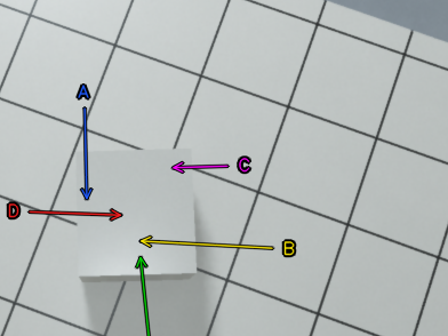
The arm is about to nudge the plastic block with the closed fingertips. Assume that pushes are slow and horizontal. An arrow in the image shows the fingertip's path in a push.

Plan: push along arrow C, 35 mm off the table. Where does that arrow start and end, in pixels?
From [227, 166] to [173, 167]

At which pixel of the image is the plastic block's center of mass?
[134, 218]

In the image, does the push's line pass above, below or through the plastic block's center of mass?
Above it

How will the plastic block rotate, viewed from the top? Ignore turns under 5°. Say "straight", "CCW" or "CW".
CCW
